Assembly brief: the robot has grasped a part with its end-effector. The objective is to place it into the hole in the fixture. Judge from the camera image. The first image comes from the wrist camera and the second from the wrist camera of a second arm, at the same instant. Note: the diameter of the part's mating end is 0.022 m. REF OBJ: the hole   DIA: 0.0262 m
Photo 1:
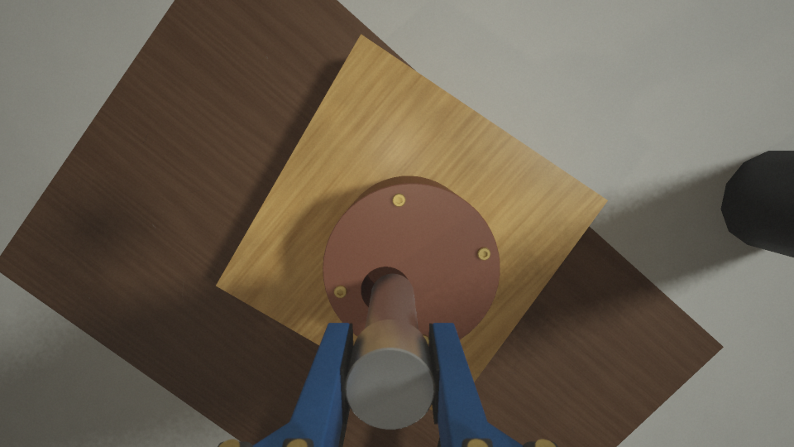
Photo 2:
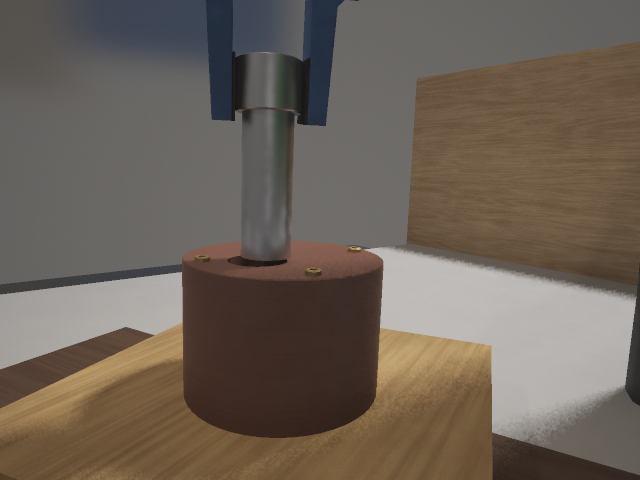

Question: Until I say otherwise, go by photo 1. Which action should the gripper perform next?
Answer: Shift the part 3.6 mm left. Then guide it straight in.
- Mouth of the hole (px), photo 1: (385, 290)
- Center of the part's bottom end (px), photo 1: (392, 294)
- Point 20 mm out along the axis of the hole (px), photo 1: (384, 305)
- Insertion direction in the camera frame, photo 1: [0.00, -0.18, 0.98]
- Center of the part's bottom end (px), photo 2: (266, 255)
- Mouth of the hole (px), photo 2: (257, 260)
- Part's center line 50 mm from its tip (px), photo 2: (268, 139)
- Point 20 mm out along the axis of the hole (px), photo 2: (258, 215)
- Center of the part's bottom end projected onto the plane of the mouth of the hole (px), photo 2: (265, 260)
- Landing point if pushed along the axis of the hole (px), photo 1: (392, 292)
